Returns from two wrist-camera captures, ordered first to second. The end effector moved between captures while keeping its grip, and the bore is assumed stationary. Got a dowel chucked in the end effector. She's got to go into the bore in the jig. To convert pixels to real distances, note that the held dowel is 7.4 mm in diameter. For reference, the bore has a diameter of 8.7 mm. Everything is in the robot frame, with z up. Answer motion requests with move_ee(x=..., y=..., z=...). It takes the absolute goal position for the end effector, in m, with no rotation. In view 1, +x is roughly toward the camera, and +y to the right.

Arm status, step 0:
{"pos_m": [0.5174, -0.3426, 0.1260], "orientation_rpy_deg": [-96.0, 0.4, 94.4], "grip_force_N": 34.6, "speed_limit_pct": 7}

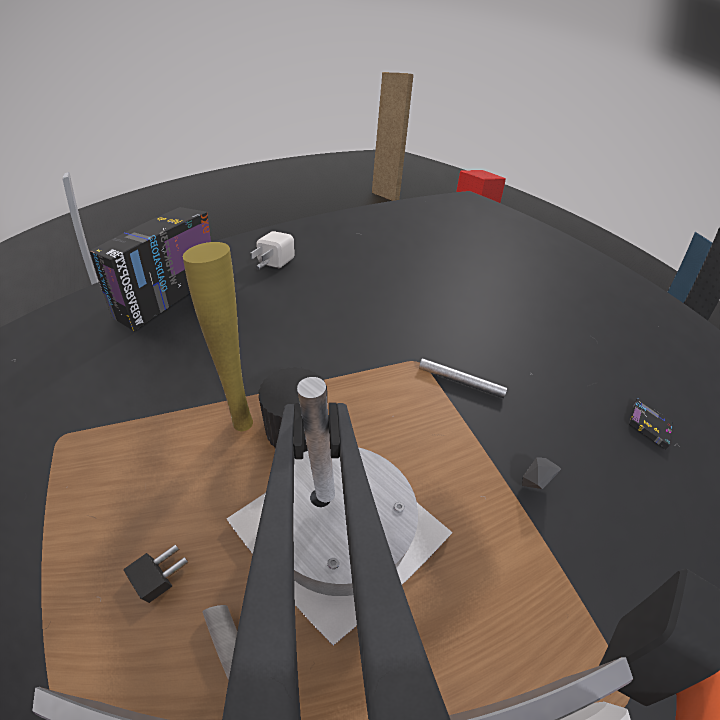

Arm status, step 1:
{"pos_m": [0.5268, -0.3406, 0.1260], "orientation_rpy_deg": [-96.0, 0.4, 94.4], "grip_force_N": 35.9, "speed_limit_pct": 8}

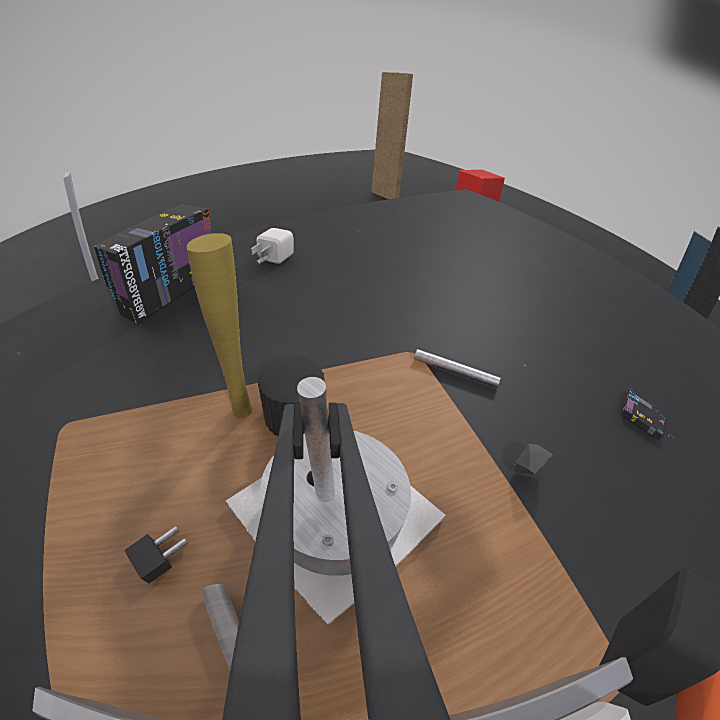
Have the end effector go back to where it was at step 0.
move_ee(x=0.5174, y=-0.3426, z=0.1260)
